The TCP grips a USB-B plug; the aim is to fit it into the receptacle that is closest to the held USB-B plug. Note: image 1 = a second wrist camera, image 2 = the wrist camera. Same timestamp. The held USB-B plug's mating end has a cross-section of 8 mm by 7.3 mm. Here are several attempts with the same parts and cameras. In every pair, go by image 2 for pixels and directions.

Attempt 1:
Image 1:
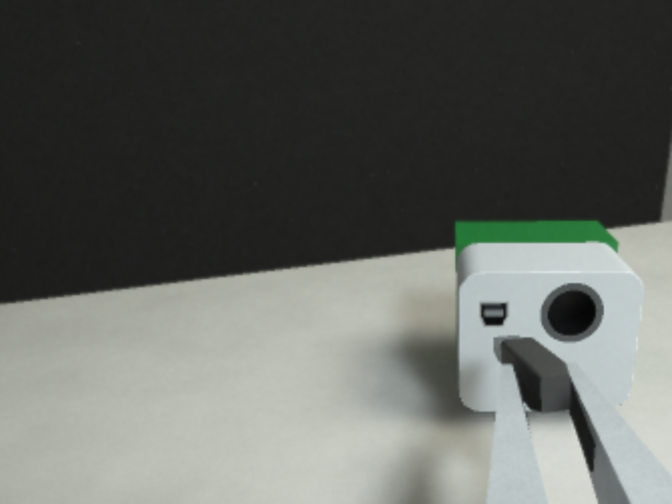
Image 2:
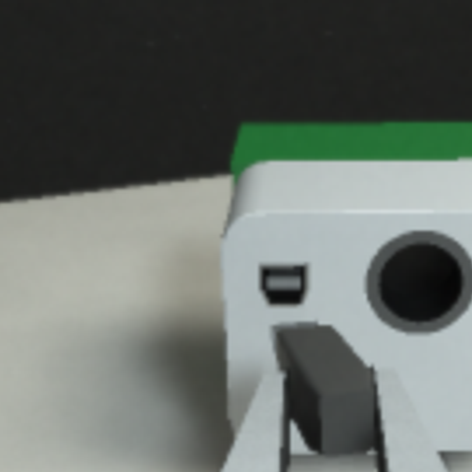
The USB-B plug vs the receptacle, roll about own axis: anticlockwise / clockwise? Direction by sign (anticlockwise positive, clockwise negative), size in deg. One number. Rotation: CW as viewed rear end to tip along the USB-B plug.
1
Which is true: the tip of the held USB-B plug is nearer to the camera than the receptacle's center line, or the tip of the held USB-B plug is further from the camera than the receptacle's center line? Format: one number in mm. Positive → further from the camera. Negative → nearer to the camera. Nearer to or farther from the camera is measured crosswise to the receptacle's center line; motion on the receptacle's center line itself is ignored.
2.2
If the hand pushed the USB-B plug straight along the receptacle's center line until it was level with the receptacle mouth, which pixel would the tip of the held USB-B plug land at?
(296, 296)

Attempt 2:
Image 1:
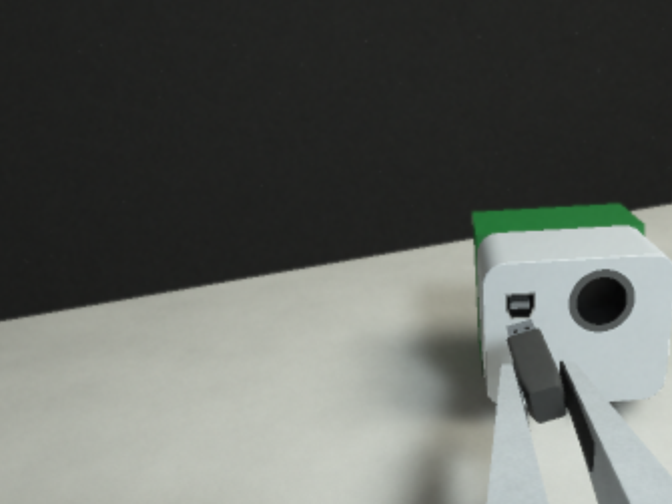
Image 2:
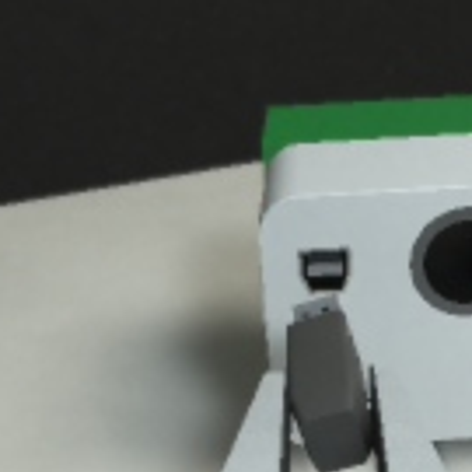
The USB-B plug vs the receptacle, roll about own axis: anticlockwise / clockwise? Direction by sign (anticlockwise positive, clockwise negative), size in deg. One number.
14
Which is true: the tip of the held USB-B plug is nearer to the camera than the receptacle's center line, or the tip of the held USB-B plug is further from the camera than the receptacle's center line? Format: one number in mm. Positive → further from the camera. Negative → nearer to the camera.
3.3
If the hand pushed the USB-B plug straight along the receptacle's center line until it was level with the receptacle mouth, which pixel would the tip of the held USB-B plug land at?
(320, 288)

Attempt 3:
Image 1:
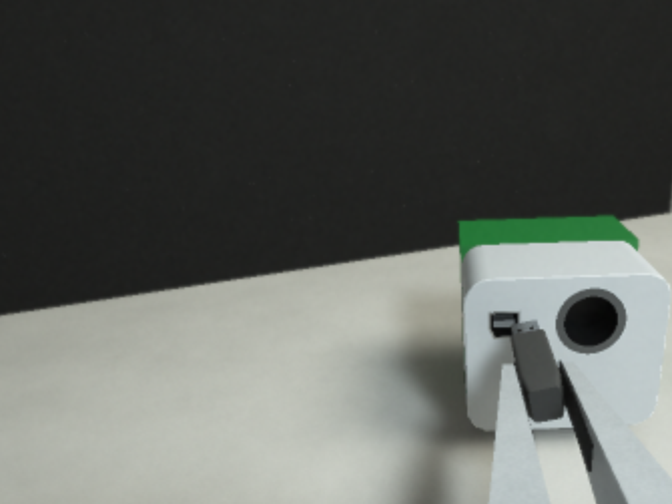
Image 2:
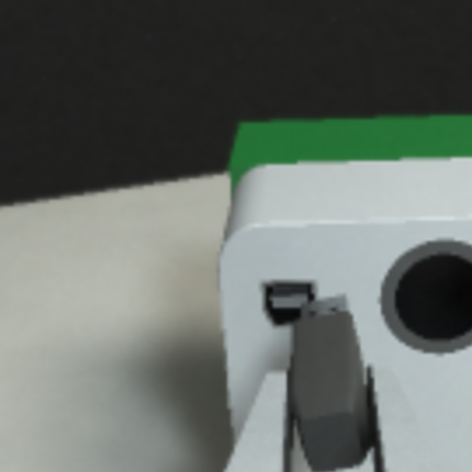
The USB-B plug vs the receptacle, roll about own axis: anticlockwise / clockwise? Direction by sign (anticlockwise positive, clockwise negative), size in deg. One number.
10
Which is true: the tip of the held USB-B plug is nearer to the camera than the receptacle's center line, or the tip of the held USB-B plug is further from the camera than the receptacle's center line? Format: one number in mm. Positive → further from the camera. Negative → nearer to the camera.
2.3
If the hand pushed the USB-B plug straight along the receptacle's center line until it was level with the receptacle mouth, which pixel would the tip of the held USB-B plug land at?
(327, 316)

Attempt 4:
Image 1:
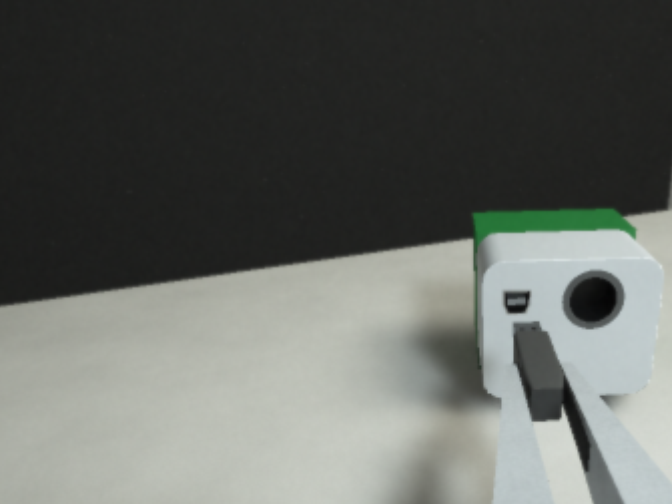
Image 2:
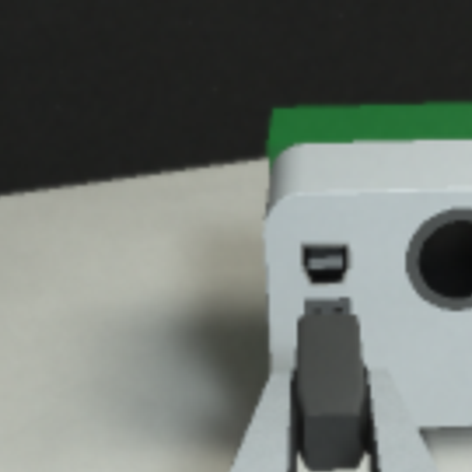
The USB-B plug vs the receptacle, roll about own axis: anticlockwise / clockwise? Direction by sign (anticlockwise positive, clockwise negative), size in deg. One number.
0
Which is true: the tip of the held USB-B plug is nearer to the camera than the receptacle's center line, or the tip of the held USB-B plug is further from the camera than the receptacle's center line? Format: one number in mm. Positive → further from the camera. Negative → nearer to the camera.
0.0
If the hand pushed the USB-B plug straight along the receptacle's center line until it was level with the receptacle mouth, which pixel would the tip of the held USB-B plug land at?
(326, 264)
